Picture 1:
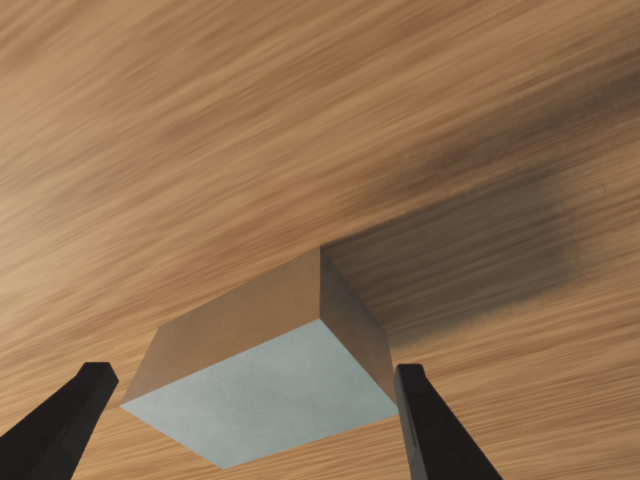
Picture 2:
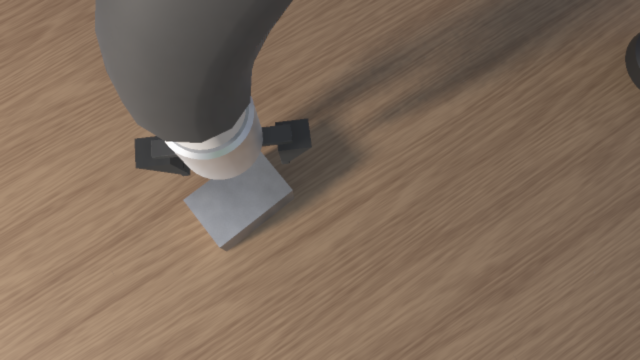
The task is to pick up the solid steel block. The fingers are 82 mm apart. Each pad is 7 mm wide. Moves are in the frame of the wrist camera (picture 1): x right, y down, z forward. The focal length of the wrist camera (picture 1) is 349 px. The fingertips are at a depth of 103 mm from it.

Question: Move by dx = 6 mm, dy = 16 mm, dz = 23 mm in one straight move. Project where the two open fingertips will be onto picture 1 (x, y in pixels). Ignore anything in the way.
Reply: (170, 392) and (397, 393)

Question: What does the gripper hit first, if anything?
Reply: The solid steel block

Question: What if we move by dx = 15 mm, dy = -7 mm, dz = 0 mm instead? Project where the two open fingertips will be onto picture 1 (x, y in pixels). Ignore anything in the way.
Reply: (167, 349) and (445, 350)

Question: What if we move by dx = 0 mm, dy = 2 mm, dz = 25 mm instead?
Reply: (156, 350) and (379, 351)
